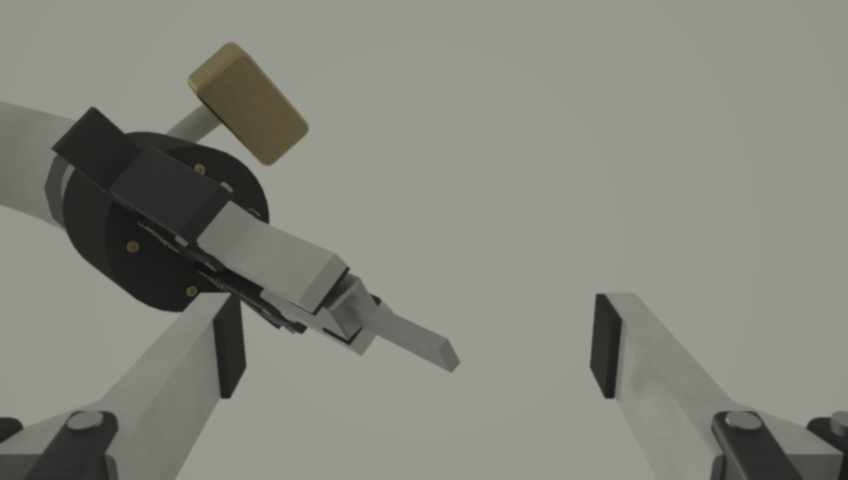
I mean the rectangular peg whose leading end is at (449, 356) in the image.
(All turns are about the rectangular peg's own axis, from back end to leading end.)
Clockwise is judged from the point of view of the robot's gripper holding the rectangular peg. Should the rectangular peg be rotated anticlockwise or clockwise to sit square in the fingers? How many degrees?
clockwise, 12°
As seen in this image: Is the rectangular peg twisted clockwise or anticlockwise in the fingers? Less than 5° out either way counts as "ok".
clockwise
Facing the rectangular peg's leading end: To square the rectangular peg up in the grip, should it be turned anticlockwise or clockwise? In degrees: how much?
anticlockwise, 12°
